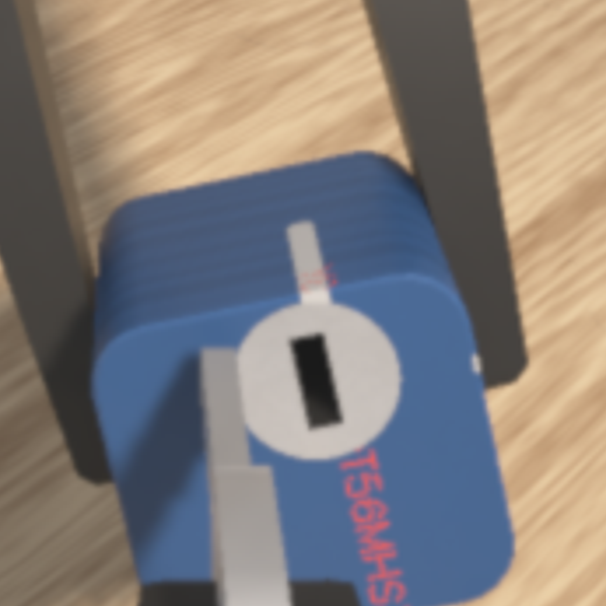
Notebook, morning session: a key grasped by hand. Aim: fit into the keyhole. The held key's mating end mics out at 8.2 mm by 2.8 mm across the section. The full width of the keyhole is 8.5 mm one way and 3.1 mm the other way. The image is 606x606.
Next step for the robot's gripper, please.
Swing the key's rear end 2° closer to the camera, pivoting on its leading end. Roll it 12° counterclockwise, as seen from its rear end. Move the key 8.2 mm right and 1.7 mm farther from the camera. Then push it straight in.
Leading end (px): (217, 376)
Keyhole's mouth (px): (316, 381)
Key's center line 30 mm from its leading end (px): (240, 590)
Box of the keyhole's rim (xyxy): [288, 331, 344, 430]
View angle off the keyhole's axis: 27°
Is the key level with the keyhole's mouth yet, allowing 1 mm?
Yes
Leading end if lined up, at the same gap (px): (316, 382)
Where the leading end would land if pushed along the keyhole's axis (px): (217, 375)
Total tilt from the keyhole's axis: 2°
